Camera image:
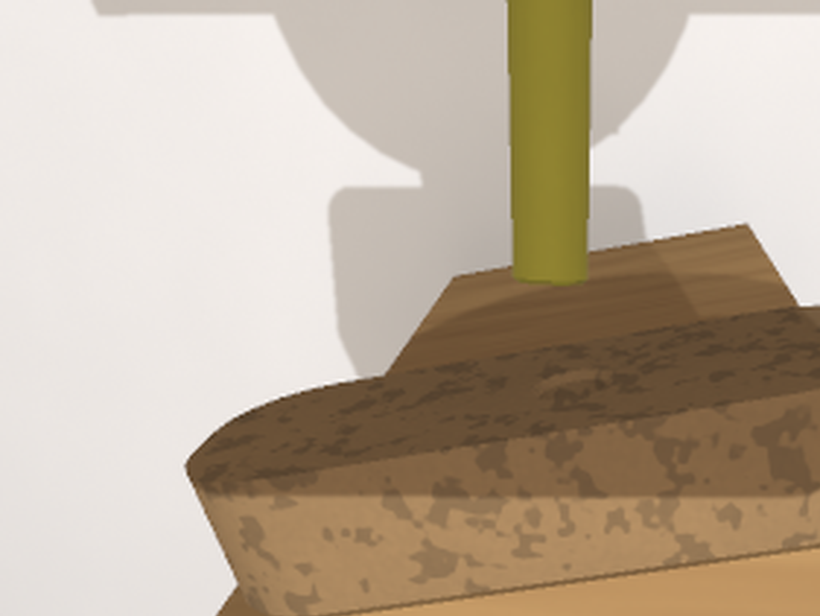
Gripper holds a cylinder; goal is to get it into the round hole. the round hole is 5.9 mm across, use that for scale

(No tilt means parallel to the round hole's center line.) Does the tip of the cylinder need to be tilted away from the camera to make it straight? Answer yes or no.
yes
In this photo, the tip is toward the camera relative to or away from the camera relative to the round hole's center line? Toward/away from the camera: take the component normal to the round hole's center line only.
toward
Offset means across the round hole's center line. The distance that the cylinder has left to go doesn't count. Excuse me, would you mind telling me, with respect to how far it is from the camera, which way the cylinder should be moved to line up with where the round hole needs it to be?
Farther from the camera
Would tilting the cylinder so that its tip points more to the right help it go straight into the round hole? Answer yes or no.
yes
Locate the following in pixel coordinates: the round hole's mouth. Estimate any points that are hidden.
[572, 383]
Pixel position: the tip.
[550, 282]
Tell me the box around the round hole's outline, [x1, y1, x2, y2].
[538, 371, 607, 396]
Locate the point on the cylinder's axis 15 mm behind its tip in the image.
[549, 36]
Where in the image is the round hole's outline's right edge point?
[607, 376]
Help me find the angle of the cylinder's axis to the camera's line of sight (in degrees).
85.7°
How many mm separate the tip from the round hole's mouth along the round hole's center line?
8.5 mm
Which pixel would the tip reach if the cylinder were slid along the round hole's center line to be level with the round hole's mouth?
[571, 394]
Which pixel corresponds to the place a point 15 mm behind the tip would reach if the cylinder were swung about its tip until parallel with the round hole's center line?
[503, 38]
